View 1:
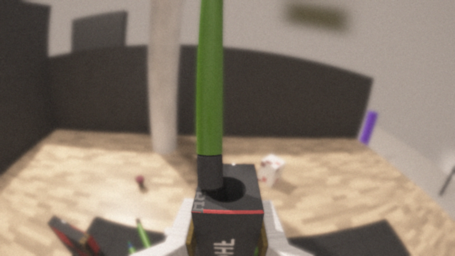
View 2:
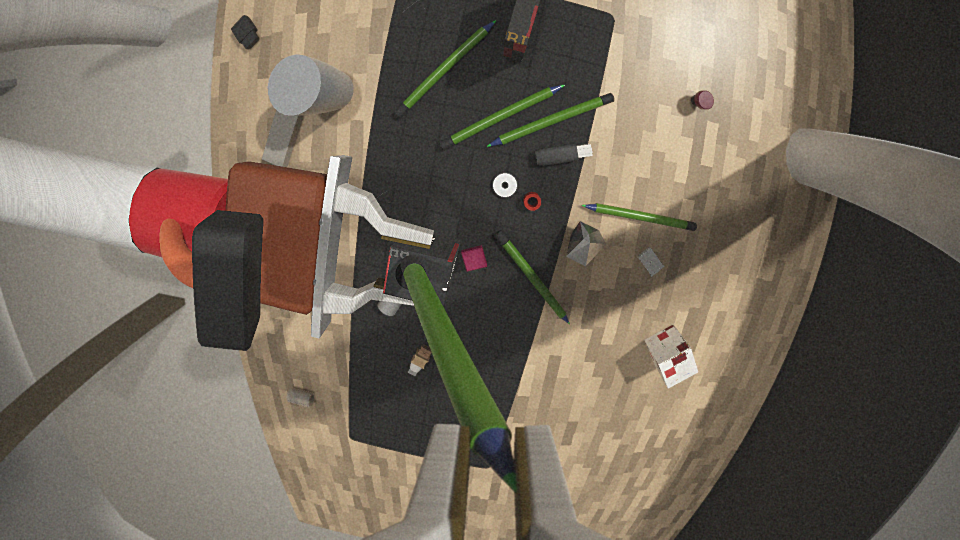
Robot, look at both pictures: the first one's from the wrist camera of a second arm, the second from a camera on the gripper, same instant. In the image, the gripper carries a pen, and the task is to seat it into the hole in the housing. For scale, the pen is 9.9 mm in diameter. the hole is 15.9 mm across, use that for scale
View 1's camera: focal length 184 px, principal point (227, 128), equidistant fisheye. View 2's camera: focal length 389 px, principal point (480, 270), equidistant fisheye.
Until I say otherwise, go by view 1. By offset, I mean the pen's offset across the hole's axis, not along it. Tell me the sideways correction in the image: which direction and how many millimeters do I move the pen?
Right, 6 mm
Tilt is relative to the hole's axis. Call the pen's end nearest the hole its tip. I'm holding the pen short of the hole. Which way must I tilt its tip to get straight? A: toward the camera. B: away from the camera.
B
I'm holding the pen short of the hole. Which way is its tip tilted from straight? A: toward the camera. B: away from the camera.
A
